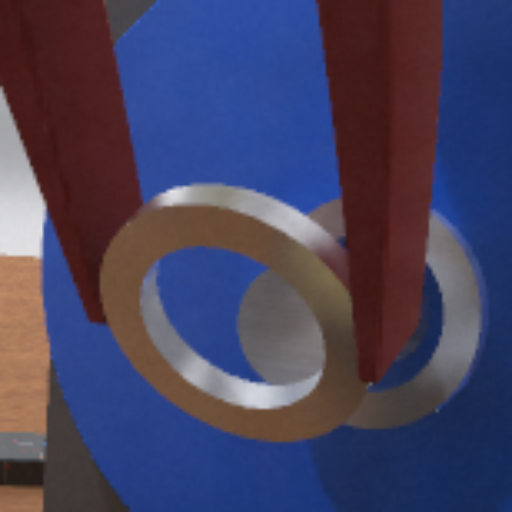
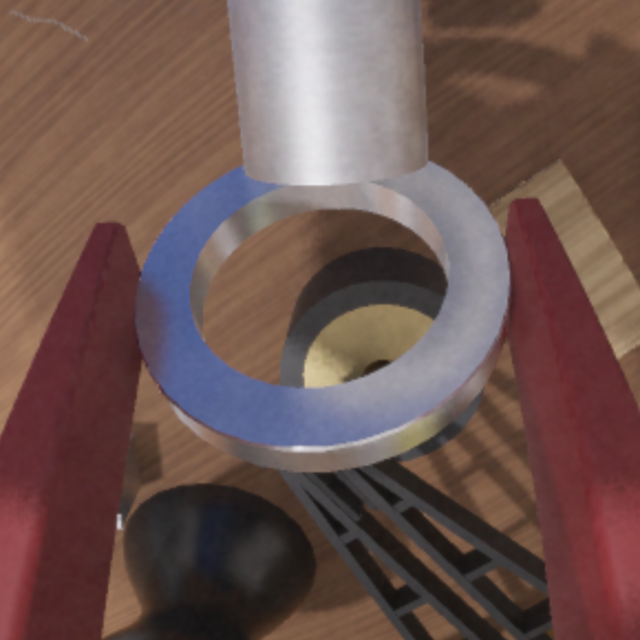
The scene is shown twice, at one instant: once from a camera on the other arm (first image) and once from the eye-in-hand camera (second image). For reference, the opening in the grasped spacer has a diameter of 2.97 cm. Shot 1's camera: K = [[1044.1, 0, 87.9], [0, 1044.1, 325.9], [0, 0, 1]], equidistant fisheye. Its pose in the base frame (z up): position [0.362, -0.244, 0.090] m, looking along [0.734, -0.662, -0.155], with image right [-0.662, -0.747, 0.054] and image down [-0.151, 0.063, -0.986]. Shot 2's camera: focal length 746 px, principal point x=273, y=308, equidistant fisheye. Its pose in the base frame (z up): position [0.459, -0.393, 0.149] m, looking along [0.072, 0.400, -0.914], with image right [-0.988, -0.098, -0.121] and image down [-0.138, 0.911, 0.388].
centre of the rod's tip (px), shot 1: x=294, y=327
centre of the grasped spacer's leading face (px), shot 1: x=244, y=309
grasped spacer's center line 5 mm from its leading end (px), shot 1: x=231, y=329
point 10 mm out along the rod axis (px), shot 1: x=264, y=333
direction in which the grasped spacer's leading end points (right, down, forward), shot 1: [0.50, -0.60, 0.62]
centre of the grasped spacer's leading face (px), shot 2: x=316, y=272
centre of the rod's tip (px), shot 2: x=336, y=163
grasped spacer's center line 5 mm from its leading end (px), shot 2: x=323, y=298
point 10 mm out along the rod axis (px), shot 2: x=342, y=248
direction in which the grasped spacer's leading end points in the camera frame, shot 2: [-0.20, -0.57, -0.79]
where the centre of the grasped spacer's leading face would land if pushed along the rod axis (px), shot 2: x=309, y=171
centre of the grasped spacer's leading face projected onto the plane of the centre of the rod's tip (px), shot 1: x=280, y=303

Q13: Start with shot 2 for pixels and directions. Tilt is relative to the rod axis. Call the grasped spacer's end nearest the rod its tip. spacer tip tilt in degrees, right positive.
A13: -6

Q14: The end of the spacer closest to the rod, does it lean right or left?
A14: It leans left.

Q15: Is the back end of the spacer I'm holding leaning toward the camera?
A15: No.

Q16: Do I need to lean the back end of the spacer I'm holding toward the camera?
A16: Yes.

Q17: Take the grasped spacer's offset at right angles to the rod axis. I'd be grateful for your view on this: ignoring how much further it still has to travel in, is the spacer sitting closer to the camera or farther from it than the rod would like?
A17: closer

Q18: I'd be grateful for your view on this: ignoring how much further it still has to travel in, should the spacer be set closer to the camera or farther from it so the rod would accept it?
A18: farther

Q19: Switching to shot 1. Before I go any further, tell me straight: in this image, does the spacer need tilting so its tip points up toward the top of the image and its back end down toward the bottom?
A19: No

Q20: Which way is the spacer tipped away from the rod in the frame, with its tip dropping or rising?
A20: rising
